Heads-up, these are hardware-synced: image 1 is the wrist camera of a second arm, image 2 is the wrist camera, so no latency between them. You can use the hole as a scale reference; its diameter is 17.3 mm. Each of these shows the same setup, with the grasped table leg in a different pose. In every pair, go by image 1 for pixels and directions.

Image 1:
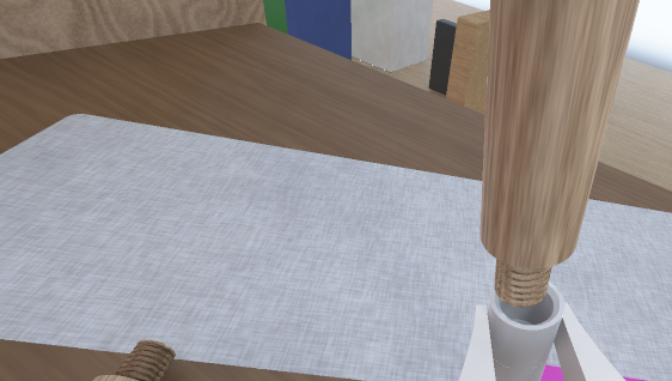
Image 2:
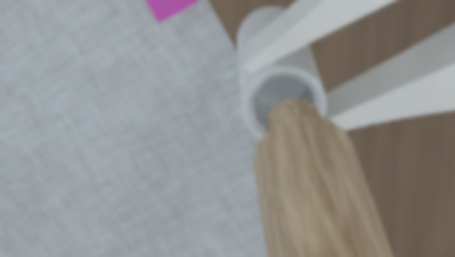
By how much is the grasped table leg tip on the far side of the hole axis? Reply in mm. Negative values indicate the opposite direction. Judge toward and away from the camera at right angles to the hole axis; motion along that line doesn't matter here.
-2
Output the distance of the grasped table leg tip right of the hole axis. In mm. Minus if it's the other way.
-3
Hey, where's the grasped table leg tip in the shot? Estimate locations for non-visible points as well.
x=520, y=288
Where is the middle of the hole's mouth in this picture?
x=526, y=299
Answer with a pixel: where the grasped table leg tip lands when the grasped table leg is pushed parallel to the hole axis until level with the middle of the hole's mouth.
x=517, y=301

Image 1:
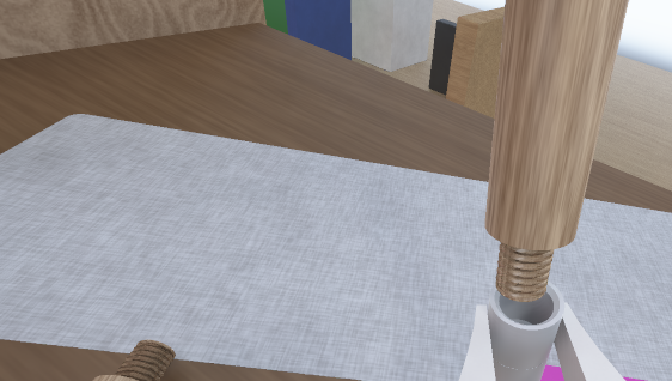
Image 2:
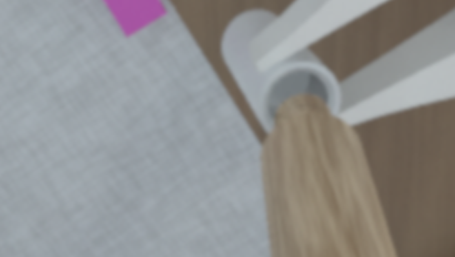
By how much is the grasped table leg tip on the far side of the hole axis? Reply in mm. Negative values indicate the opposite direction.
1
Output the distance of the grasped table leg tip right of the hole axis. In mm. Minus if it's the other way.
-3
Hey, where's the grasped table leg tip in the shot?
x=520, y=287
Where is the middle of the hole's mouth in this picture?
x=526, y=299
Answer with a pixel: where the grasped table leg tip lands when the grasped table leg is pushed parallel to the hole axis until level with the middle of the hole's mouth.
x=518, y=295

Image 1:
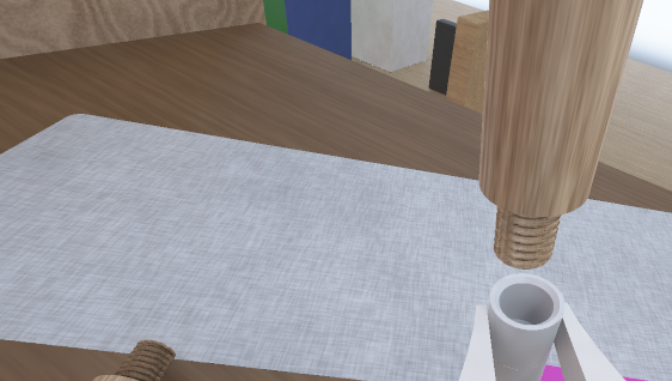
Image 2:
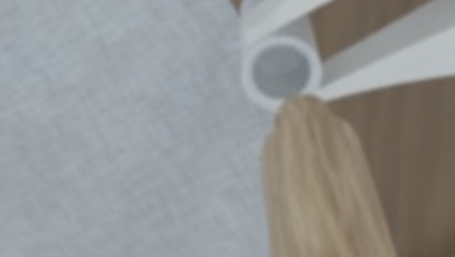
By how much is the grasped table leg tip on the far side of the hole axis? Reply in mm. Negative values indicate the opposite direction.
-3
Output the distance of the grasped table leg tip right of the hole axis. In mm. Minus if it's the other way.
-4
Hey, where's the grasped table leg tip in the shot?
x=522, y=250
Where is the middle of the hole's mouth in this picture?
x=526, y=299
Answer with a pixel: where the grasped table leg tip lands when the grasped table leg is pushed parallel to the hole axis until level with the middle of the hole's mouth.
x=511, y=305

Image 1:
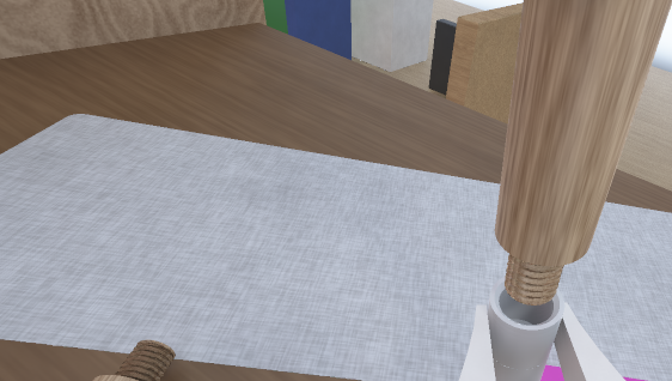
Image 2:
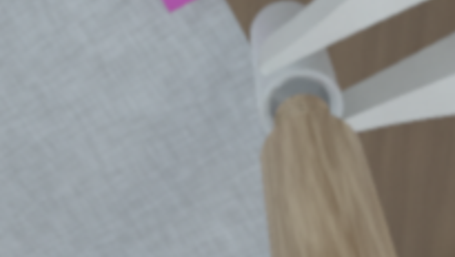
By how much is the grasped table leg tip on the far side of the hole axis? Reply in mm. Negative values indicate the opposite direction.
0
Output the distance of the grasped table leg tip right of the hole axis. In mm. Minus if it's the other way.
0
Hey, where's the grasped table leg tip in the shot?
x=529, y=286
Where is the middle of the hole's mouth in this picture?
x=526, y=299
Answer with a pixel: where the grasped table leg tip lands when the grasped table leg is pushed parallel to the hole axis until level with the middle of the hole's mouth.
x=526, y=299

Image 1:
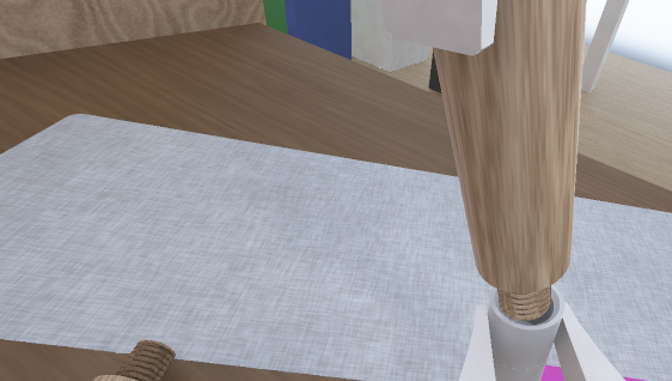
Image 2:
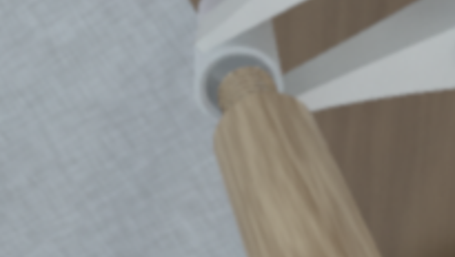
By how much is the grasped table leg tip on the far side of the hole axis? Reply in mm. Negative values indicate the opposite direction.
-2
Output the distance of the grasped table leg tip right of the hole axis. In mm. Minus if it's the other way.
-1
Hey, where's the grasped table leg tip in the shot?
x=524, y=300
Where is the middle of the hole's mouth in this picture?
x=526, y=299
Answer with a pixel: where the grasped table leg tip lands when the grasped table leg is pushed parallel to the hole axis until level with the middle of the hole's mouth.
x=524, y=303

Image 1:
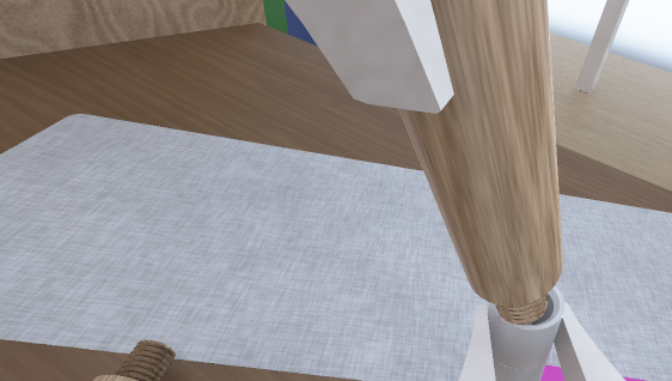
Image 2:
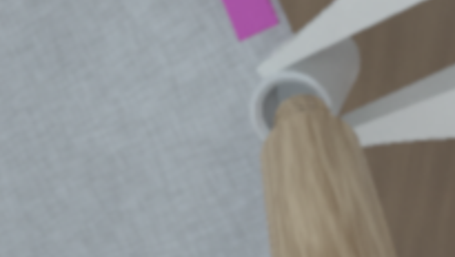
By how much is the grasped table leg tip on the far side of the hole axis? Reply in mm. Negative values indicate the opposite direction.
-4
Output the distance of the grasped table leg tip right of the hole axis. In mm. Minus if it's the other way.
-1
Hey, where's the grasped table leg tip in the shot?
x=521, y=302
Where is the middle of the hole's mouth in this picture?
x=526, y=299
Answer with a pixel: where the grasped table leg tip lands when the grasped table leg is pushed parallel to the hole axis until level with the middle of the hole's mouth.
x=520, y=307
